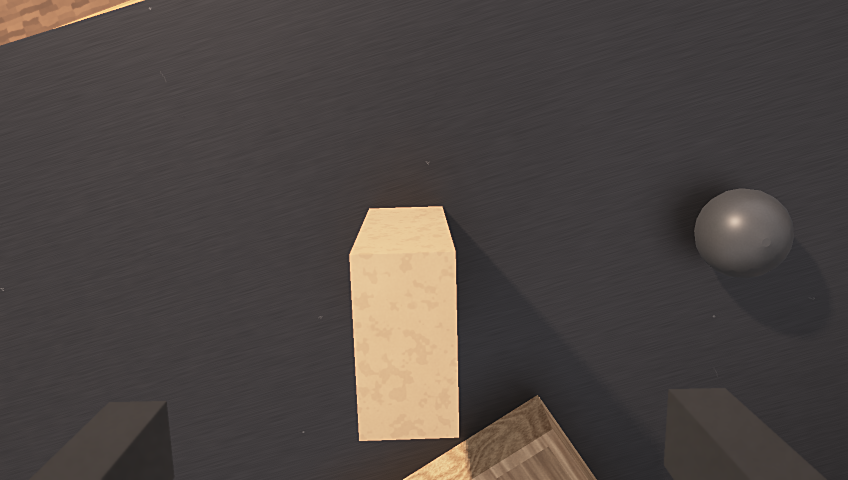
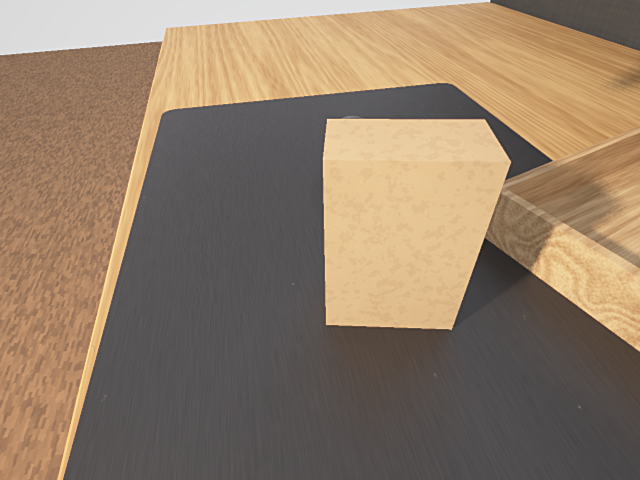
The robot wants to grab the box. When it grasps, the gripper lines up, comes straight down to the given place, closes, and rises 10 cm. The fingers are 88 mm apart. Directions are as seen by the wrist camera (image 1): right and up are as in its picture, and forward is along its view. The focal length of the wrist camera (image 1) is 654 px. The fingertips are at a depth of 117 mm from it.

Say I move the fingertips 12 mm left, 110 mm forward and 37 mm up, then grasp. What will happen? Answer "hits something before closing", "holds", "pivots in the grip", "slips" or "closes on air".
holds
